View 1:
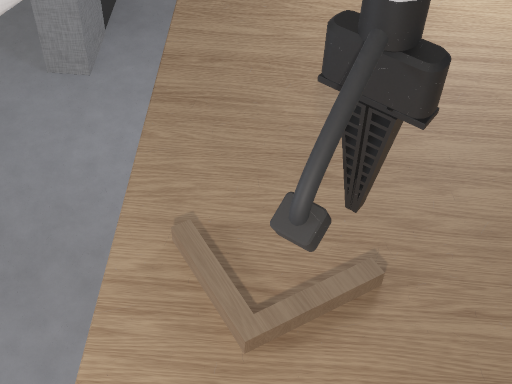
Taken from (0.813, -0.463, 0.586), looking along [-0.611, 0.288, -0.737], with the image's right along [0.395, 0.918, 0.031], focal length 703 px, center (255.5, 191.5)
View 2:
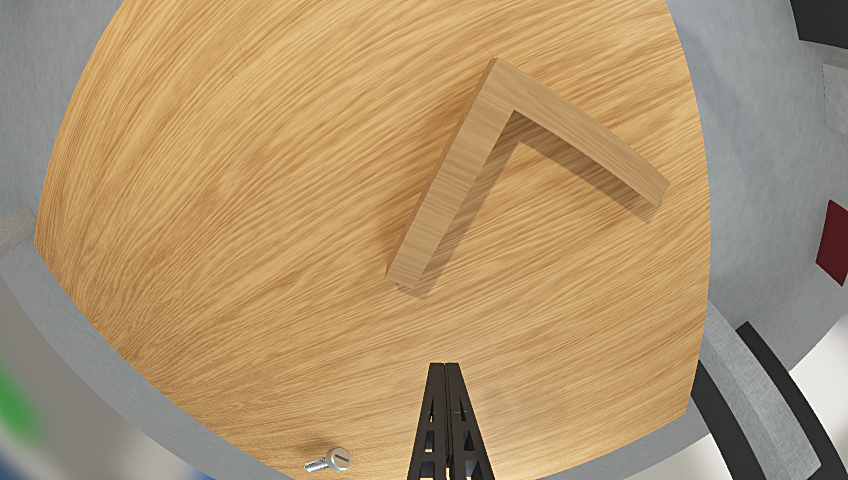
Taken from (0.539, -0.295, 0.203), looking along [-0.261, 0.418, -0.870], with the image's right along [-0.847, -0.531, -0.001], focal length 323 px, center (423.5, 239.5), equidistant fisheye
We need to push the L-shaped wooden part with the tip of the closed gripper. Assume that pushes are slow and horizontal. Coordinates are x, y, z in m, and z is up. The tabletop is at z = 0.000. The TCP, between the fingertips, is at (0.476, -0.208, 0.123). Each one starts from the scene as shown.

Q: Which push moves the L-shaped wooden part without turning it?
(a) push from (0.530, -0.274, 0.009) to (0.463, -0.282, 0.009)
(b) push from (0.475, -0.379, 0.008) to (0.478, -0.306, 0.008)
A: (a)
